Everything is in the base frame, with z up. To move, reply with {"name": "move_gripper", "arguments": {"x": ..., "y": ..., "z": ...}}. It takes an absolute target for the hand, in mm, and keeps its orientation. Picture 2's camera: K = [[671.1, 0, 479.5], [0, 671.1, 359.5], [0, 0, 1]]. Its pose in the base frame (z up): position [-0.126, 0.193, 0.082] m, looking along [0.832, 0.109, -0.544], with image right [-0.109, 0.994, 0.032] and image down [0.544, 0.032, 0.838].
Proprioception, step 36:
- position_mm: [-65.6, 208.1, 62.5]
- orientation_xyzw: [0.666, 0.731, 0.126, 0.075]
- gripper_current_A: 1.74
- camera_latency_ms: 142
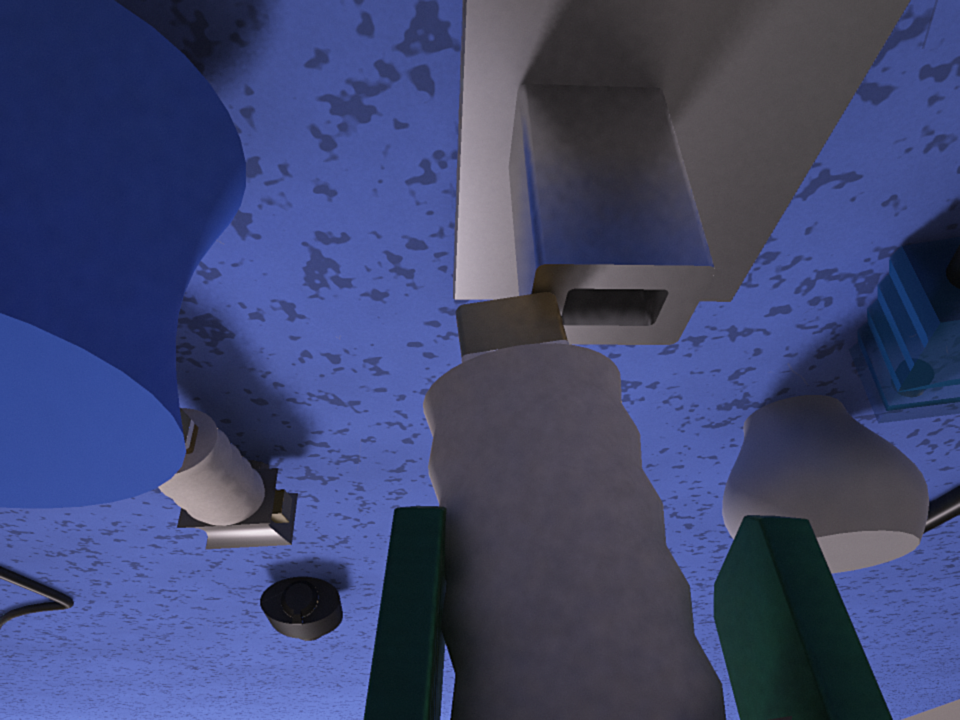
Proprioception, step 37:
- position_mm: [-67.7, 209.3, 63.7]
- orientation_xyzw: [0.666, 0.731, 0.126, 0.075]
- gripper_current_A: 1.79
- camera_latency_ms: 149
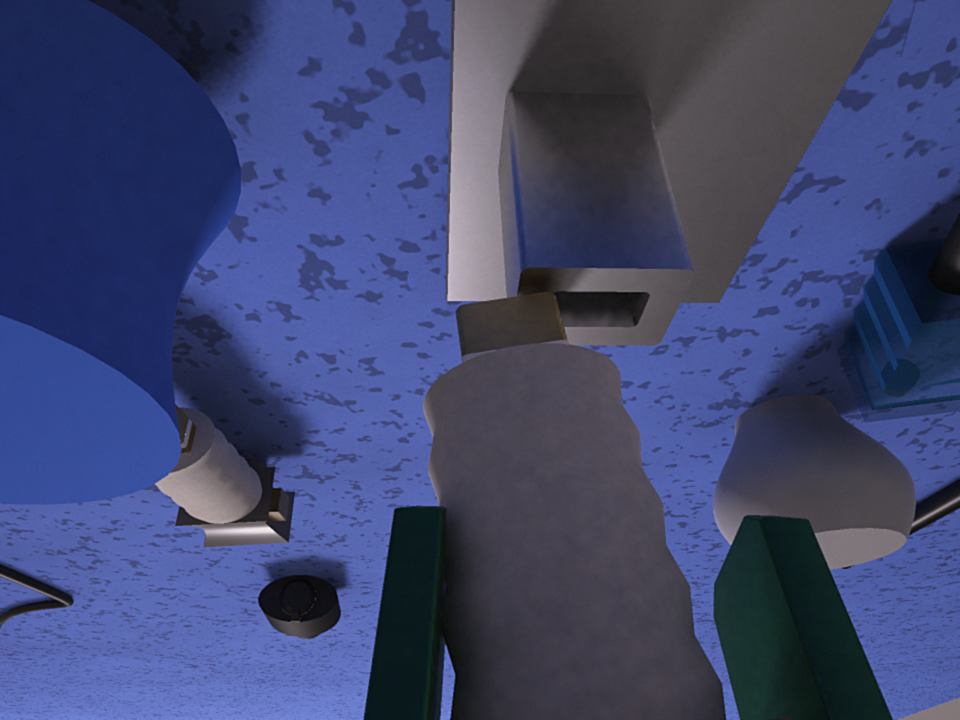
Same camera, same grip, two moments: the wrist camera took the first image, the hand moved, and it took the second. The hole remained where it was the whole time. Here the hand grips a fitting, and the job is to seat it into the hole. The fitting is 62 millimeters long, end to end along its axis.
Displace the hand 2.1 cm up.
{"name": "move_gripper", "arguments": {"x": -67.7, "y": 209.3, "z": 84.7}}

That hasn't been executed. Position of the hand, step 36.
[-65.6, 208.1, 62.5]
